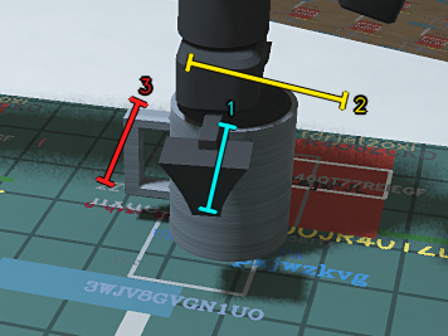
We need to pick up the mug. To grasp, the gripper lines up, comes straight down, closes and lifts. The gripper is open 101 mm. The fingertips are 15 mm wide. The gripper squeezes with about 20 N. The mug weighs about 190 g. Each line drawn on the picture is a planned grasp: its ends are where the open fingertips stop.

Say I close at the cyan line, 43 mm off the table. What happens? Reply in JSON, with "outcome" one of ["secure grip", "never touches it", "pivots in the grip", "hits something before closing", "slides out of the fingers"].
{"outcome": "secure grip"}
